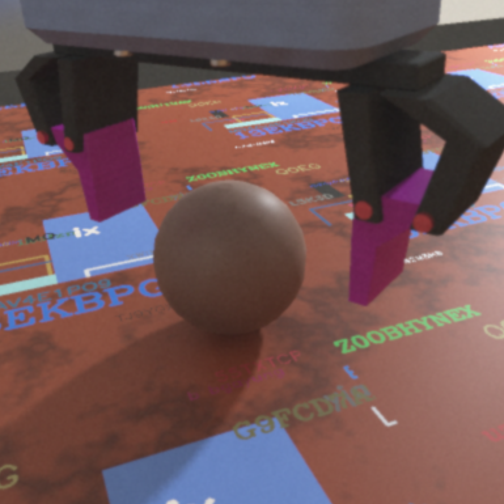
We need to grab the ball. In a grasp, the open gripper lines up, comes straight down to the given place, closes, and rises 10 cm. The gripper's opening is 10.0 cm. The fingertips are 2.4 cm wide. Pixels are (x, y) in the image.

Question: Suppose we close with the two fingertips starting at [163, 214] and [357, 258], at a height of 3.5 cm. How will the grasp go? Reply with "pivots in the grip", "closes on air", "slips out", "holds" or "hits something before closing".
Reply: holds
